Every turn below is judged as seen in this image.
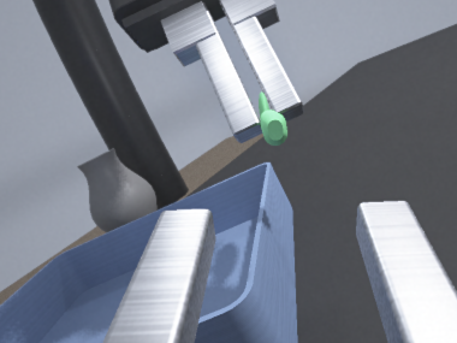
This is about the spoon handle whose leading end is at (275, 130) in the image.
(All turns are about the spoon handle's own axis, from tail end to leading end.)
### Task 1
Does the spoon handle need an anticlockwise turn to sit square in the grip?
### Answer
yes
